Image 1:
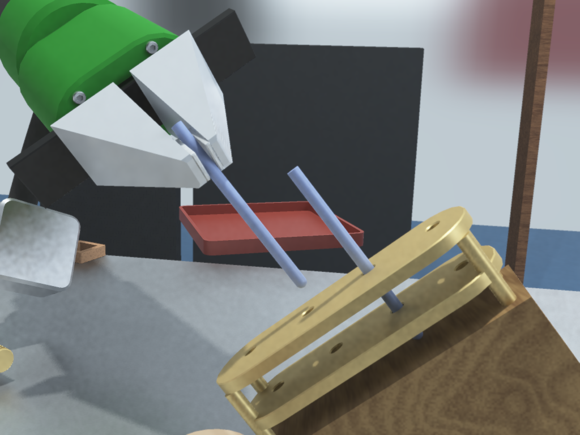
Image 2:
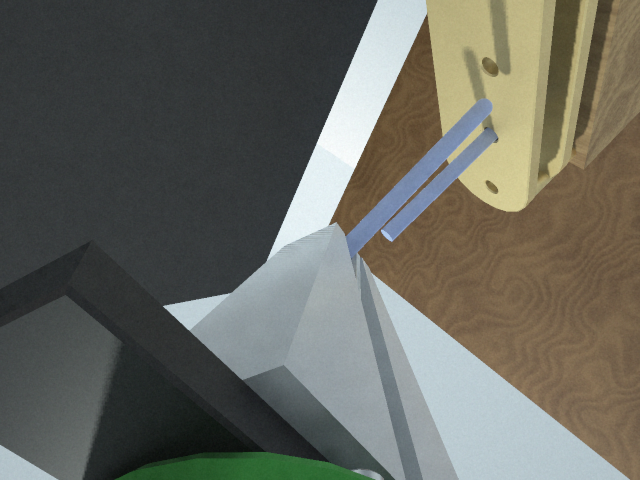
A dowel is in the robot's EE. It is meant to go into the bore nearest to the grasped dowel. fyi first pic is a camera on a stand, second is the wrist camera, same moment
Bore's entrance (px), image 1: (307, 311)
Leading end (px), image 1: (304, 286)
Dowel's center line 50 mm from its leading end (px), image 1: (212, 170)
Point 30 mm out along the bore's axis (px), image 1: (252, 240)
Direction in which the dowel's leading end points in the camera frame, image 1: [0.62, 0.78, 0.04]
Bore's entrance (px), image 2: (488, 67)
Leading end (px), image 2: (488, 101)
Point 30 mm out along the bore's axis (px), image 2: (401, 149)
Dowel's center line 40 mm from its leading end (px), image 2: (375, 219)
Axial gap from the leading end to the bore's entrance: 6.4 mm
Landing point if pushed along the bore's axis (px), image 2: (506, 84)
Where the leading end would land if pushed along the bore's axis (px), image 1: (315, 301)
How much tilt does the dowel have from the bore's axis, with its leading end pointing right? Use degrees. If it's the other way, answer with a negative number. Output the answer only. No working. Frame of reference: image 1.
1
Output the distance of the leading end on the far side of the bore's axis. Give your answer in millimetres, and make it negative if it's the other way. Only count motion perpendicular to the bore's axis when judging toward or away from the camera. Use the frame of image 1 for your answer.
4.1
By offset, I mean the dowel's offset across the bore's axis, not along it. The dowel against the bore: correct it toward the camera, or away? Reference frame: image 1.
toward the camera
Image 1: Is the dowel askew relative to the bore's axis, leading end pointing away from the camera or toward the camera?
Toward
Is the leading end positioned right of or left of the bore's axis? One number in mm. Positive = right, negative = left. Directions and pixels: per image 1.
4.3
